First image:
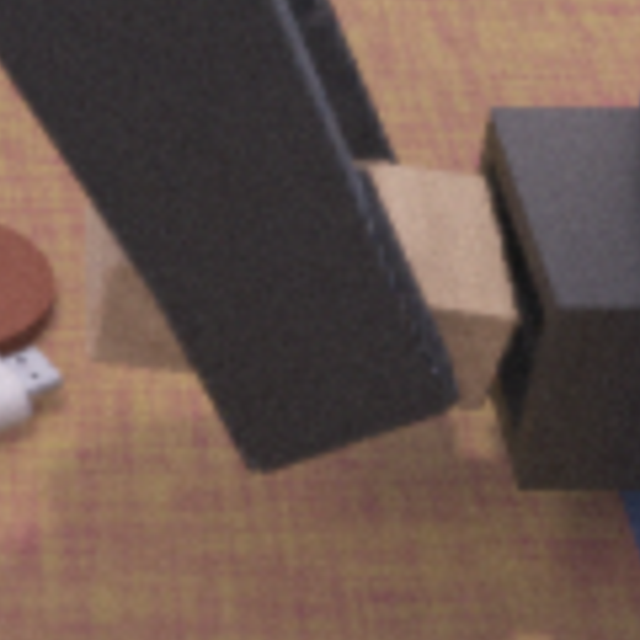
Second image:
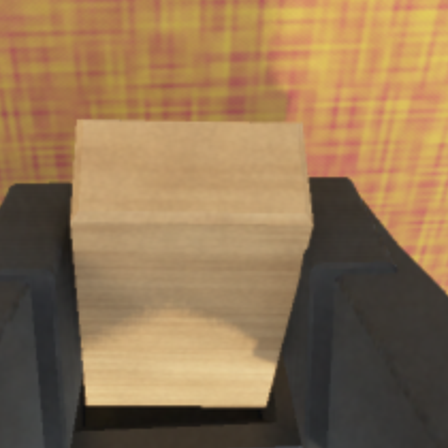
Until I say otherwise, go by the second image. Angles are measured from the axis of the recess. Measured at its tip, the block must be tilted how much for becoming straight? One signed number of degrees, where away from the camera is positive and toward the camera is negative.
-8°

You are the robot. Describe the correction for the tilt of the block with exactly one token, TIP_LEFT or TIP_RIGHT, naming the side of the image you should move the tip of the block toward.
TIP_RIGHT

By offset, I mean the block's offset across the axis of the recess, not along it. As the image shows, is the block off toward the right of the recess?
Yes

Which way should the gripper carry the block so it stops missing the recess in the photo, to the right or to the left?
It should carry it to the left.

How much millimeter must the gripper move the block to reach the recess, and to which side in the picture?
1 mm to the left

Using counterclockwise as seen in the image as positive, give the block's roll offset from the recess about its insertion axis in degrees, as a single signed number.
-2

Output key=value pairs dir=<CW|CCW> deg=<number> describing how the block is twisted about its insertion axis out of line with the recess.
dir=CW deg=2
